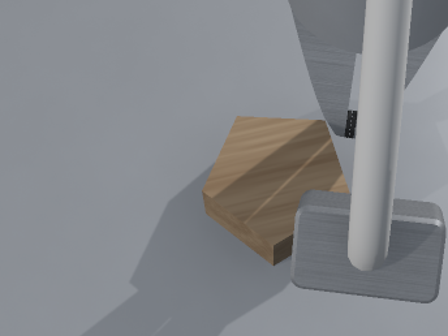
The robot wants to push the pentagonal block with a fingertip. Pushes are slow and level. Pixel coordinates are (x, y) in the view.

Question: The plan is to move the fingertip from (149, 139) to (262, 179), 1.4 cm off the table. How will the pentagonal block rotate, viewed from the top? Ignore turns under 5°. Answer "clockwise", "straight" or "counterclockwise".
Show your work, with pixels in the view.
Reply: In the view, it goes mostly right.
The center of mass is at (277, 184).
The push's line passes through the center of mass.
Pushing right, through the center of mass, slides it with almost no turn.
Answer: straight
